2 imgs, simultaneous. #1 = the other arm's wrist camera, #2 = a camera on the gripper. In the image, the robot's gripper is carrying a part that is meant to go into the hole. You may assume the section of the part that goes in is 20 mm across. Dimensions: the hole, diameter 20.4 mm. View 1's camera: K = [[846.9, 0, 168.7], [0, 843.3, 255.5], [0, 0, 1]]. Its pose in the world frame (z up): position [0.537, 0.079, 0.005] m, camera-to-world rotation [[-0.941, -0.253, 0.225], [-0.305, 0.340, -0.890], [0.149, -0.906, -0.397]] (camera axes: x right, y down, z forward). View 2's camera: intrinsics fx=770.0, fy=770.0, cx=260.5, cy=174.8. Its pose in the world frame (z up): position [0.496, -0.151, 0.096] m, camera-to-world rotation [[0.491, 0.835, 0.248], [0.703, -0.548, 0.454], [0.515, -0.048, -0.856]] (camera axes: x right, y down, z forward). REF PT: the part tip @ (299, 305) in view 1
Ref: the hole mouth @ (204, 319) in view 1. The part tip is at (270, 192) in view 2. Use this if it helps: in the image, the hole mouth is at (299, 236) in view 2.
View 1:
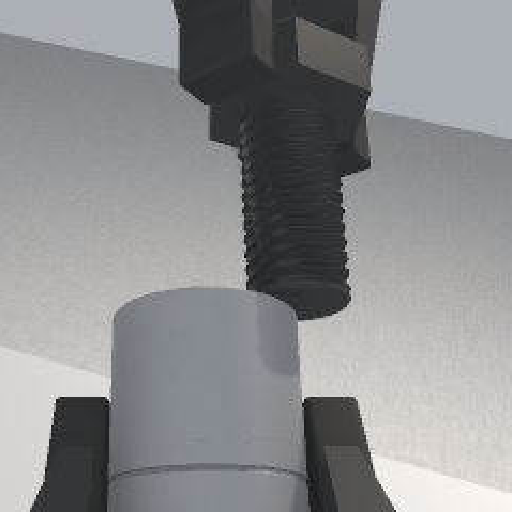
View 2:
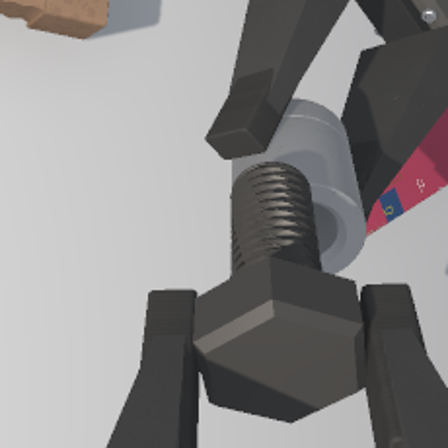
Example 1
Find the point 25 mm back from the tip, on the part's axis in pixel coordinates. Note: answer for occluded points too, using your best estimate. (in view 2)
(275, 263)
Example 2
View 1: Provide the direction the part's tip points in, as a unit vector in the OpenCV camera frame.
[0.00, 0.92, -0.40]
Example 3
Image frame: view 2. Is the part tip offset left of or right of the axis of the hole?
Left
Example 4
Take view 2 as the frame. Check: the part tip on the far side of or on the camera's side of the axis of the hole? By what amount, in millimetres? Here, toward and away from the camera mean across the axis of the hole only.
17 mm to the camera's side
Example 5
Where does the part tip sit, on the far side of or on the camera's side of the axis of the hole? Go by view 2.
Camera's side
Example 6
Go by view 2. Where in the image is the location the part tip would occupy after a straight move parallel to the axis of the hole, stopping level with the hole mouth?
(270, 188)
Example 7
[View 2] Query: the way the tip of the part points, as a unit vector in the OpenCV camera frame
[-0.03, -0.60, 0.80]
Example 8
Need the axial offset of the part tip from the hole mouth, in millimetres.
2
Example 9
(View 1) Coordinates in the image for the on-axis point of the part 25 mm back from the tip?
(291, 187)
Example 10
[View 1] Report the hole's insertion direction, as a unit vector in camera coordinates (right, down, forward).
[0.00, 0.92, -0.40]
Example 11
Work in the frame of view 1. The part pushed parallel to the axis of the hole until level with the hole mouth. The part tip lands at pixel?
(299, 313)
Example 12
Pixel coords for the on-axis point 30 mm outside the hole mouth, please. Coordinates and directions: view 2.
(309, 325)
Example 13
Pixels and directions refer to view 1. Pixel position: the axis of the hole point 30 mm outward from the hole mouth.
(201, 181)
